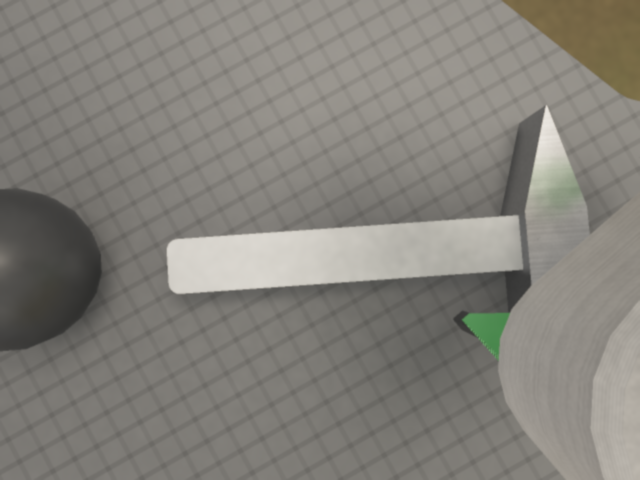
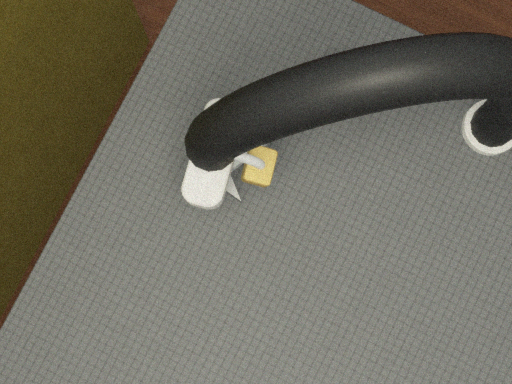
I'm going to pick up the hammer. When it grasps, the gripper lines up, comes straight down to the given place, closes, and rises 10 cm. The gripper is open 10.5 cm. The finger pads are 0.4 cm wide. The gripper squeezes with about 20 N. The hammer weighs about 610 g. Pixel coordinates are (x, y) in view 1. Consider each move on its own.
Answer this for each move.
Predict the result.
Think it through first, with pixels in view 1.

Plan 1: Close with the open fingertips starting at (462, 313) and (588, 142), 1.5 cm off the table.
Way in: clear.
The fingers overlap it by 1.3 cm from their tips.
They meet a corner or a slope.
That's too steep for friction to hold.
Answer: It slips out of the fingers as they lift.

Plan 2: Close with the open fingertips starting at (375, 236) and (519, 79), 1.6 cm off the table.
Way in: a finger hits the hammer at (364, 240).
Answer: A finger hits the hammer on the way in.
